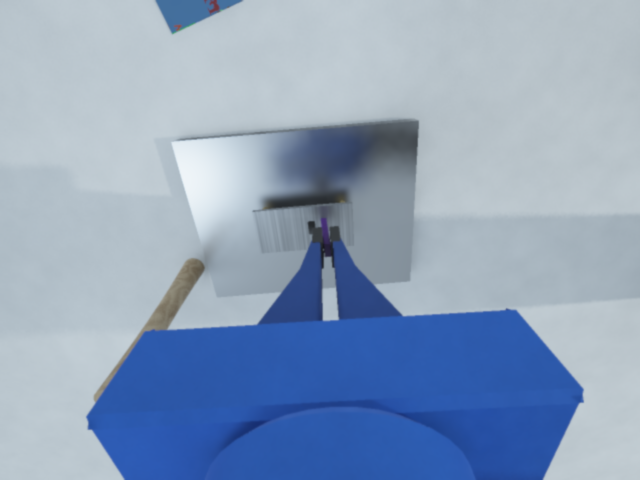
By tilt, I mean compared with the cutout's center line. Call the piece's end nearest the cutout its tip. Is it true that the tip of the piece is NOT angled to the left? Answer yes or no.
no
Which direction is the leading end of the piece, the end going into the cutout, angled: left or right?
left
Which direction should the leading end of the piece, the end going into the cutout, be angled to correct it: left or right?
right
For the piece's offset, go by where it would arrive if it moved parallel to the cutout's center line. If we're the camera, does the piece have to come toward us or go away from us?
away from us
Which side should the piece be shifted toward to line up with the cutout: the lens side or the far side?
the far side
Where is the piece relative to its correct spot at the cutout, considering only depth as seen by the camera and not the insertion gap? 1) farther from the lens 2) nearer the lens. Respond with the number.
2
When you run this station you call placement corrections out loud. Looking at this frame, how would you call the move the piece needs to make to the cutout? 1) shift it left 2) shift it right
1
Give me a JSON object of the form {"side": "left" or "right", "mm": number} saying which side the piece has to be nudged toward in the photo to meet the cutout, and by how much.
{"side": "left", "mm": 8}
